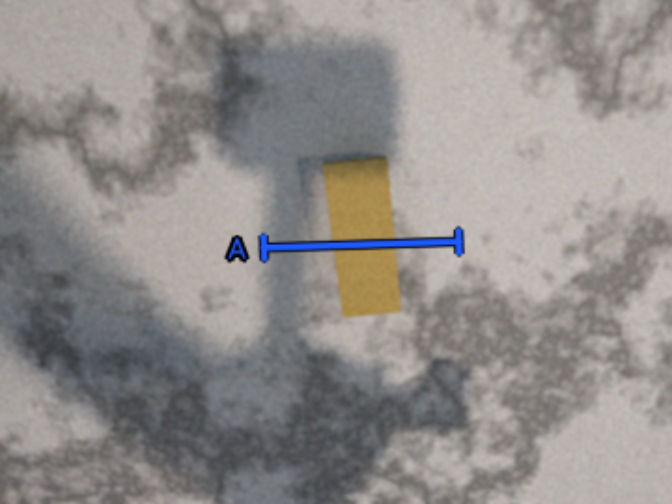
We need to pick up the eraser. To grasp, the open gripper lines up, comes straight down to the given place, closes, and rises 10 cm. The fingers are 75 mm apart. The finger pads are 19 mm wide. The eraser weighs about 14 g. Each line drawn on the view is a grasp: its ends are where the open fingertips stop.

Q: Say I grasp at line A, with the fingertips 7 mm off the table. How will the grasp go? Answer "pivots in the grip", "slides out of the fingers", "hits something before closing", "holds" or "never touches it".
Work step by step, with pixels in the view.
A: Open fingertips: (263, 247) and (458, 241)
Way in: clear.
The fingers overlap it by 6 mm from their tips.
Width at the pads: 23 mm
Once gripped, the pads press on it head-on.
Weight: about 14 g
Center of mass: (364, 239), 2 mm horizontally from the middle of where it's gripped
The pads can hold that.
Answer: holds
